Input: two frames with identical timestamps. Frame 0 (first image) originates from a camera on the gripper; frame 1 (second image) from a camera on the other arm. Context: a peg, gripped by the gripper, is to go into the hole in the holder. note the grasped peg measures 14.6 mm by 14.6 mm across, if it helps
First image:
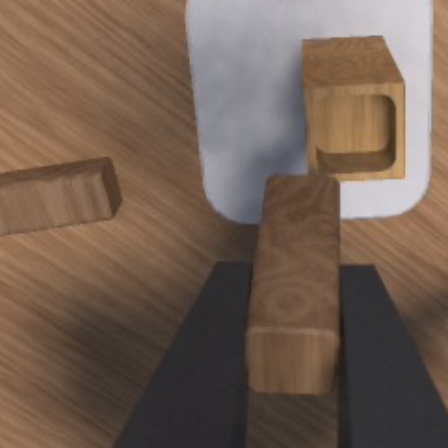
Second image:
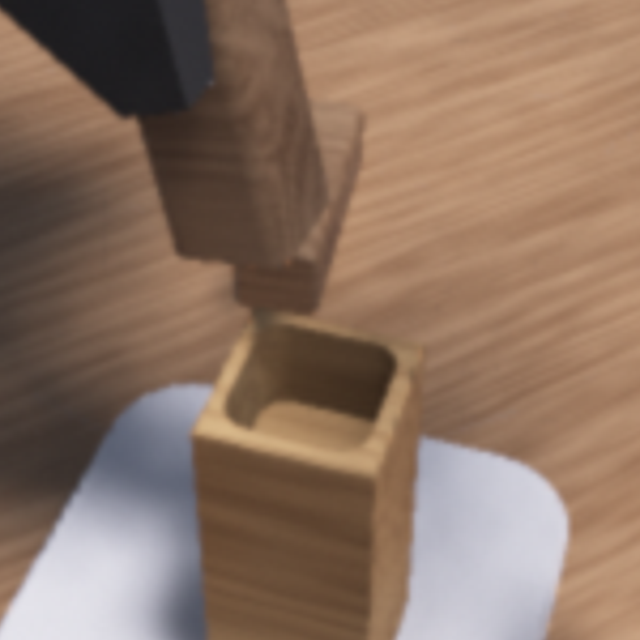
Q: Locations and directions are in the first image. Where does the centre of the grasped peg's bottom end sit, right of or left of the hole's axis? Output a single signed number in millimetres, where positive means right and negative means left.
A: -12.3
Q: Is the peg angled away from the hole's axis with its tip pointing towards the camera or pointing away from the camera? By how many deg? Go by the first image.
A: towards, 12 degrees
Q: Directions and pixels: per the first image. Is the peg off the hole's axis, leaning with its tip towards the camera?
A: yes
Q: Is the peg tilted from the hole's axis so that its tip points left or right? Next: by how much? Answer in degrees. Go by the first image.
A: right, 4 degrees
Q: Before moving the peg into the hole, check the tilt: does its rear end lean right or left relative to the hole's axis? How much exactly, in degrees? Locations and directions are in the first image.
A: left, 4 degrees
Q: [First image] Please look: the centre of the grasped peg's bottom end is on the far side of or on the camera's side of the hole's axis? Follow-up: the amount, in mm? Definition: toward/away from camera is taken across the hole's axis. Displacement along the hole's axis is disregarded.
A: far side, 9.8 mm
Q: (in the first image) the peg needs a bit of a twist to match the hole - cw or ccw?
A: ccw
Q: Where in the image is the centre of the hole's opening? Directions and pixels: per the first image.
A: [355, 134]
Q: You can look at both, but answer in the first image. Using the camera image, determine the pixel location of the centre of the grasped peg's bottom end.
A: [302, 204]
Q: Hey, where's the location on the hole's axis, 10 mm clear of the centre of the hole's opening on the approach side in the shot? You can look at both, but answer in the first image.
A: [359, 150]
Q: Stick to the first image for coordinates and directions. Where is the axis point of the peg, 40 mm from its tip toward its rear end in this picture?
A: [292, 347]
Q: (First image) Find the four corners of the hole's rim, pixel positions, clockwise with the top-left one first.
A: [313, 97], [396, 93], [396, 171], [317, 174]
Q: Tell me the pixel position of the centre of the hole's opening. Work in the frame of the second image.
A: [311, 384]
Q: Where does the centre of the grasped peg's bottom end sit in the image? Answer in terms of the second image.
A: [254, 228]
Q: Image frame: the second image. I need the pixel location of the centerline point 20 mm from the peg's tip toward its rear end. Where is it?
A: [214, 74]
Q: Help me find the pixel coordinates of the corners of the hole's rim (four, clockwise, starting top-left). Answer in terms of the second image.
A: [265, 317], [405, 349], [362, 458], [213, 421]
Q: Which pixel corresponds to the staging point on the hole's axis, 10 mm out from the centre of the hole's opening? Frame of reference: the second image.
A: [311, 319]
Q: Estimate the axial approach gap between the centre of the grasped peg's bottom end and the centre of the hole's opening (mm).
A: 10.3 mm
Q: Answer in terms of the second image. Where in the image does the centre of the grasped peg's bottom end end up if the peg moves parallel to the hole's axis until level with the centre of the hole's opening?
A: [257, 295]
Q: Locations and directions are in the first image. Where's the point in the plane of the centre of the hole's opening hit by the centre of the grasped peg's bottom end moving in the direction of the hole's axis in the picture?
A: [302, 185]
